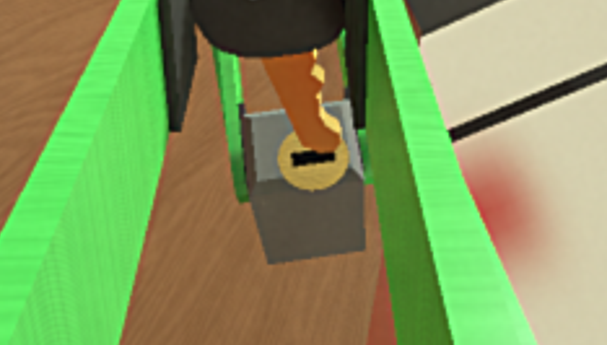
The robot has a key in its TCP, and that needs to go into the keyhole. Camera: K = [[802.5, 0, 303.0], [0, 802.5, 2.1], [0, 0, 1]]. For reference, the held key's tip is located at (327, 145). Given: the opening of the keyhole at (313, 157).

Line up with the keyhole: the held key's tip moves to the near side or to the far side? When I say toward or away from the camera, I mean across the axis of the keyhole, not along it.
far side
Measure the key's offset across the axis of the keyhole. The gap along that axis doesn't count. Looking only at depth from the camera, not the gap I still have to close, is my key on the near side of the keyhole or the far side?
It's on the near side.
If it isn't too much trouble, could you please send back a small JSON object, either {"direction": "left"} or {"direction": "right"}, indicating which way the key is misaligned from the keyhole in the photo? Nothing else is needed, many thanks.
{"direction": "right"}
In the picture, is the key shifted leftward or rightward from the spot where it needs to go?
It's shifted rightward.
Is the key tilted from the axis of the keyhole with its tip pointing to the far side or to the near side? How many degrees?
1° to the far side
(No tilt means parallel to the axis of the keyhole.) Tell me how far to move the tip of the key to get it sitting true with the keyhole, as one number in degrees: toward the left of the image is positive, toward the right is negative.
8°
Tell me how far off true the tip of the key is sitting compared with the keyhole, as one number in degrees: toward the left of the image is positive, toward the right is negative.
-8°
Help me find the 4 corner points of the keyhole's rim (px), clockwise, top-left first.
(290, 152), (334, 146), (336, 161), (292, 167)
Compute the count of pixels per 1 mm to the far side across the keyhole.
4.6
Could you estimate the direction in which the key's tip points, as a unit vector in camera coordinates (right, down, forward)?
[0.21, 0.58, 0.79]
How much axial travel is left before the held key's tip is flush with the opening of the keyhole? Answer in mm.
15 mm
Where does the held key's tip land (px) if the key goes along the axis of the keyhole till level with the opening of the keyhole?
(330, 182)
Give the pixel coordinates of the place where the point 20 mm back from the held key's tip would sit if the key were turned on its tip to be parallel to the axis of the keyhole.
(322, 85)
